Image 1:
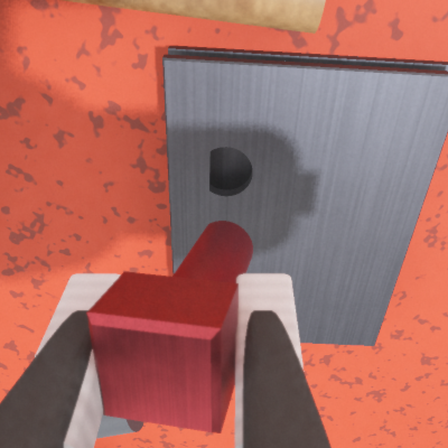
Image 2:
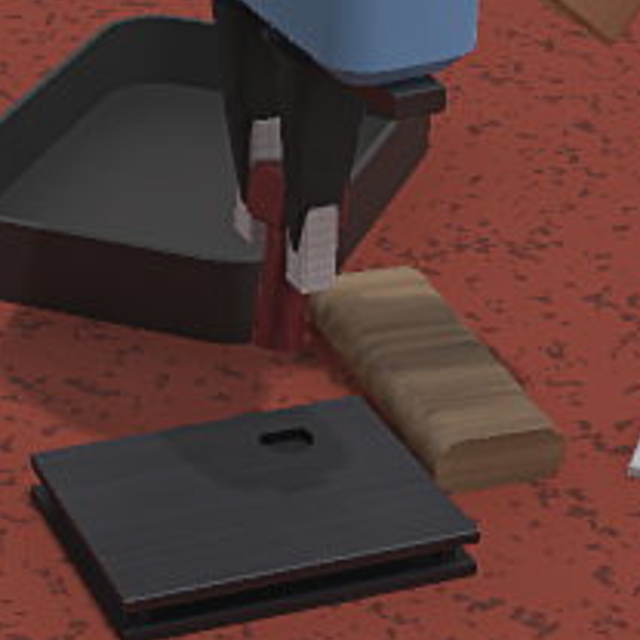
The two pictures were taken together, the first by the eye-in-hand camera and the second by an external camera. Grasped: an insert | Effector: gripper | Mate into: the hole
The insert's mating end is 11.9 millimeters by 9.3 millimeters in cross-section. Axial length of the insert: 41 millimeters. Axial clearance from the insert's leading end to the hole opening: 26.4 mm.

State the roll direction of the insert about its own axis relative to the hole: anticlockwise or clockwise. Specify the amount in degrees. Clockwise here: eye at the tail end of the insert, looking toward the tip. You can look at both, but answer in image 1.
3° anticlockwise

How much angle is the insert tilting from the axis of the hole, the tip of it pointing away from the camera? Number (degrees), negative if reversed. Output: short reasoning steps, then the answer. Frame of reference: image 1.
Tip at (224, 247)
30 mm back along its center line: (180, 330)
If it were straight, that would be at (217, 361)
The difference has a component of 24.1 px nearer to the camera
At about 4.58 px/mm, that's 24.1 / 4.58 = 5.3 mm
Its tail end leans asin(5.3 / 30) = 10° that way, so its tip points further from the camera
So: 10

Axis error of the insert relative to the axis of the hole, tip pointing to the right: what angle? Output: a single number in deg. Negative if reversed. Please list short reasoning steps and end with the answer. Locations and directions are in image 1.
Tip at (224, 247)
30 mm back along its center line: (180, 330)
If it were straight, that would be at (217, 361)
The difference has a component of 38.0 px to the left
At about 6.71 px/mm, that's 38.0 / 6.71 = 5.7 mm
Its tail end leans asin(5.7 / 30) = 11° that way, so its tip points to the right
So: 11

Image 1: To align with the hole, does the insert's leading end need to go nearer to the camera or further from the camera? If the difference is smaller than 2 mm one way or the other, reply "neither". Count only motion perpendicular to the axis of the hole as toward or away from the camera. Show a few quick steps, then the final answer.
Image 1: tip at (224, 247), hole at (225, 172)
Image 2: tip at (276, 344), hole at (286, 439)
Let g be the gap along the axis, d the offset away from image 1's camera, and s the offset to the right in image 1
s ≈ 0.8 mm
In image 1 it looks 15.1 mm out along the axis: 0.44 g + 0.9 d - 0.01 s = 15.1
In image 2 it looks 21.5 mm out along the axis: 0.86 g - 0.2 d - 0.47 s = 21.5
Solving: g = 26.3 mm, d = 3.9 mm
So: Nearer
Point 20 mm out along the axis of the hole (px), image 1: (222, 214)
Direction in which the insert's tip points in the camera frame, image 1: [0.18, -0.44, 0.88]
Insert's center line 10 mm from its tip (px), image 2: (282, 302)
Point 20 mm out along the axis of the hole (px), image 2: (290, 364)
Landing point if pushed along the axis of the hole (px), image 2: (272, 443)
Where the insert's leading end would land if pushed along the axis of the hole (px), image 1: (228, 187)

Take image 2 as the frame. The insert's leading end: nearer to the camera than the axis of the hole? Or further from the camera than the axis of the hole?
Nearer

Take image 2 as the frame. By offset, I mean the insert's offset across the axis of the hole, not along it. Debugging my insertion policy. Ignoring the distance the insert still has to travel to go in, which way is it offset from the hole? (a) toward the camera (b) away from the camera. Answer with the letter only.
a
